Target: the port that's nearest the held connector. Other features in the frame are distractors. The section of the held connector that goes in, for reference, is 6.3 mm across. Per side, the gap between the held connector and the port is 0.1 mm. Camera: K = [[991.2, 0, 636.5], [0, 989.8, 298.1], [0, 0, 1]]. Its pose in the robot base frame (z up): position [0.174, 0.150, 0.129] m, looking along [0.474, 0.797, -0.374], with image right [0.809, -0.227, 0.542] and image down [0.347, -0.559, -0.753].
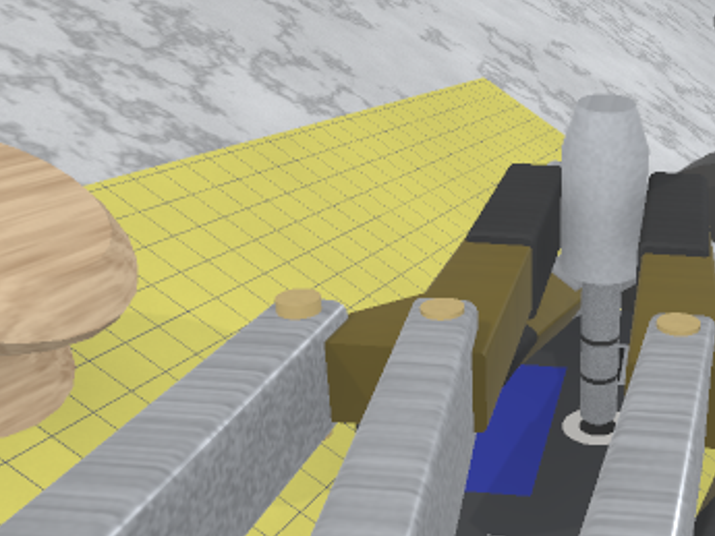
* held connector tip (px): (597, 417)
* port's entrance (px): (597, 426)
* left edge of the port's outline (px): (578, 425)
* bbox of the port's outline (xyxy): [578, 416, 616, 436]
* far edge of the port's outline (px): (598, 416)
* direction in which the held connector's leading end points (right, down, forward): [-0.04, 0.87, 0.49]
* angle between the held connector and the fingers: 84.5°
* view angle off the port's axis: 58.5°
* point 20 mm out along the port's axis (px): (601, 323)
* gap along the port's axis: 1.8 mm
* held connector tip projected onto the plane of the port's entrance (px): (597, 426)
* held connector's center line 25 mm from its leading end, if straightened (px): (602, 285)
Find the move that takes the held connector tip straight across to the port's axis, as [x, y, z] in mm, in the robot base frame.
[0.0, 0.1, 0.0]
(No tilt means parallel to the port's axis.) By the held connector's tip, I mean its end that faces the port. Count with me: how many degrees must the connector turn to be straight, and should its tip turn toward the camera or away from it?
5.4 degrees, toward the camera.
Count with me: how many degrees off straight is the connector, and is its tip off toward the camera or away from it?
5.4 degrees, away from the camera.
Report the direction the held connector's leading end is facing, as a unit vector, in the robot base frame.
[0.50, -0.08, -0.86]
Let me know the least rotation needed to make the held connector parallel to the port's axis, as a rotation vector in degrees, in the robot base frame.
[-4, 1, -3]
